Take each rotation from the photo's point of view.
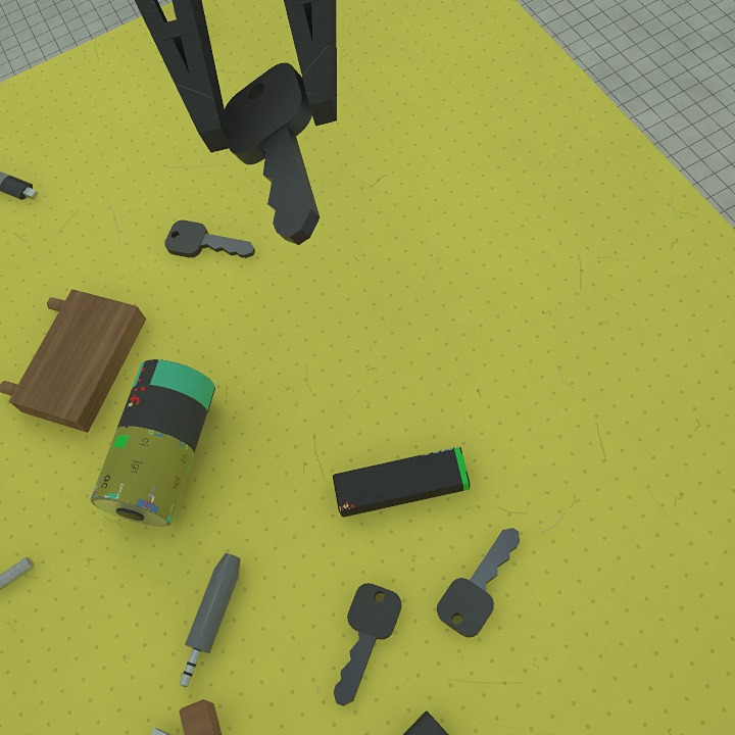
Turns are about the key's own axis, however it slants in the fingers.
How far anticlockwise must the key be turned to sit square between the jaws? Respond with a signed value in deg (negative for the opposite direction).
-23
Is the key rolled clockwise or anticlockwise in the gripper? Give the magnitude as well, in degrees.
23° anticlockwise
